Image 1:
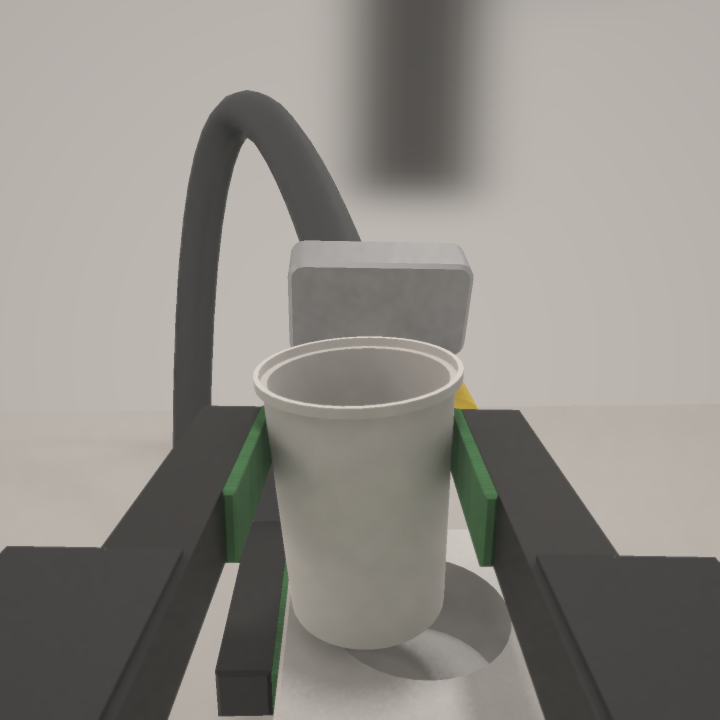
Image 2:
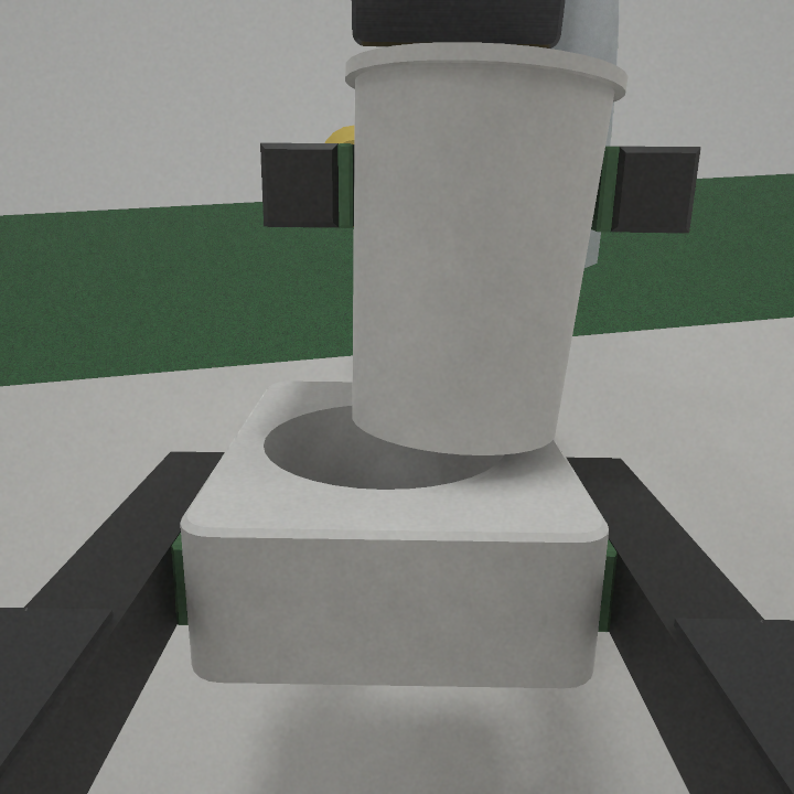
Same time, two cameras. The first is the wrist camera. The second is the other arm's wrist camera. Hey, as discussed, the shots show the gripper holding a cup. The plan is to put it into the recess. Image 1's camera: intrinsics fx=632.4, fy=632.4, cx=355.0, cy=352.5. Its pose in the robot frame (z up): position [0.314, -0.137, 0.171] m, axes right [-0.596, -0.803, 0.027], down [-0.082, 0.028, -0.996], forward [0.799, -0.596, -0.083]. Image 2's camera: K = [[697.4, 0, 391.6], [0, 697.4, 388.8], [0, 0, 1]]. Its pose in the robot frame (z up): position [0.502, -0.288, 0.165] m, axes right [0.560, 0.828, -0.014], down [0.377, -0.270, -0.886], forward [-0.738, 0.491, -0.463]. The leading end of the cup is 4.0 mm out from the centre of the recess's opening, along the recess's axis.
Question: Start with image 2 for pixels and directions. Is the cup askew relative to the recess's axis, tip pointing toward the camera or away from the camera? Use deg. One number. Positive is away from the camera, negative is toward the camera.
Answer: -2
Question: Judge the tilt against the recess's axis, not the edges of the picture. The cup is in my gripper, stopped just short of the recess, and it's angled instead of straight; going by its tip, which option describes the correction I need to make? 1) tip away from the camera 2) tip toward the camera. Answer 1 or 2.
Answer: 1
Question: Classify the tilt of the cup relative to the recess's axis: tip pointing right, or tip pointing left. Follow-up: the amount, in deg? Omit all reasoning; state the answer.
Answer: 3° left
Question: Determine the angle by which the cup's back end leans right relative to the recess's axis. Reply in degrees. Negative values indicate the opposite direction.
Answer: 3
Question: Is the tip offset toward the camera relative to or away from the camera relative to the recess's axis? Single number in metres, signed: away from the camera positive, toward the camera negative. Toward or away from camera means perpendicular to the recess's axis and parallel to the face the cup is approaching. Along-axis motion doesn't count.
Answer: -0.0007
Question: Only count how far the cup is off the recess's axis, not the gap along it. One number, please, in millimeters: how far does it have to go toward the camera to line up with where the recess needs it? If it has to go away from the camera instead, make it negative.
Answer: -0.7 mm
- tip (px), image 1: (367, 592)
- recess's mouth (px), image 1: (418, 609)
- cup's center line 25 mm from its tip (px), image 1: (363, 495)
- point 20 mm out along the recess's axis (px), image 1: (421, 532)
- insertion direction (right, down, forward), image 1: [-0.01, 0.96, 0.28]
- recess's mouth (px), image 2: (384, 439)
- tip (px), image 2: (452, 420)
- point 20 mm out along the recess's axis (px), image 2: (385, 325)
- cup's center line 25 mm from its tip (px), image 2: (466, 271)
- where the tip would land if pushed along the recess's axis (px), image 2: (451, 443)
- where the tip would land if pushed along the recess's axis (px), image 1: (367, 607)
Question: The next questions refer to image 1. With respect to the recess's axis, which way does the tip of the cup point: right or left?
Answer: right
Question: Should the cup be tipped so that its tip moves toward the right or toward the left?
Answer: Its tip should move toward the left.
